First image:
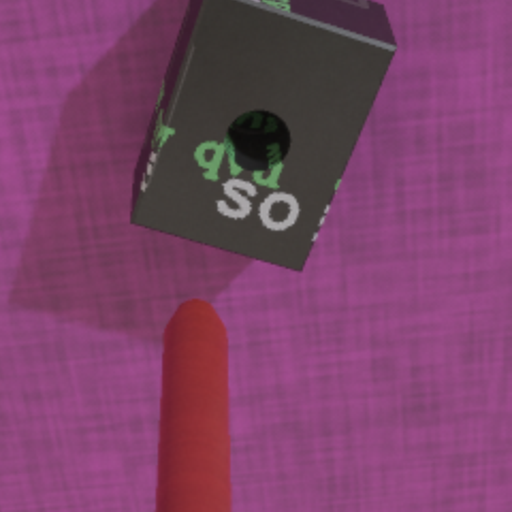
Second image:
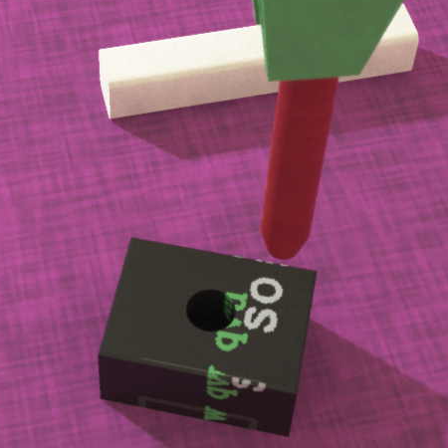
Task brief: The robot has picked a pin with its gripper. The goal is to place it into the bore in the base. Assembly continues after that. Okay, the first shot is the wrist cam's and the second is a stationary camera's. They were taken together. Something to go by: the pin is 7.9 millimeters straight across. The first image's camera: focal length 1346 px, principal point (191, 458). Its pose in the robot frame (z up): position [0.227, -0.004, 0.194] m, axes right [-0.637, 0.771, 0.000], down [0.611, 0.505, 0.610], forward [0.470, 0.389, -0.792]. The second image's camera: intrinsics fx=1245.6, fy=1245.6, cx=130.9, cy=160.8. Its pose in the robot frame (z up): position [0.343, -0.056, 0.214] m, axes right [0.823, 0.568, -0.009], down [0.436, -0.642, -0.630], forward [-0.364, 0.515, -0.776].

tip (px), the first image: (195, 316)
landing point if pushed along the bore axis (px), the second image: (267, 347)
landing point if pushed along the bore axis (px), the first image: (195, 201)
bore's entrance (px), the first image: (257, 141)
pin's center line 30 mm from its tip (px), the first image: (193, 463)
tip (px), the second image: (282, 246)
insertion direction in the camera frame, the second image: [0.01, 0.63, 0.78]
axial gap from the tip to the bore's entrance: 32 mm
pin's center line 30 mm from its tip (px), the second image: (301, 126)
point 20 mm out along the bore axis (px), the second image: (215, 248)
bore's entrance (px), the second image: (210, 310)
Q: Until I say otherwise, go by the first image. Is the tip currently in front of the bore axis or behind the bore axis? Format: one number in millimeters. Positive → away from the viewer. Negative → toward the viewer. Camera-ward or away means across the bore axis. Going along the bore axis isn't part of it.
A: 9
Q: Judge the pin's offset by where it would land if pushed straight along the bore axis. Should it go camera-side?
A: Yes.
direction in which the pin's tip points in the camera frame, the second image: [0.00, 0.62, 0.78]
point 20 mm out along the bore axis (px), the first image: (263, 207)
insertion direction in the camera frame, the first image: [0.00, -0.61, 0.79]
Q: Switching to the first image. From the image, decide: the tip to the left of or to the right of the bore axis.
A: left
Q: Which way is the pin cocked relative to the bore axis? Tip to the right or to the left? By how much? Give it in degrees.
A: right, 1 deg
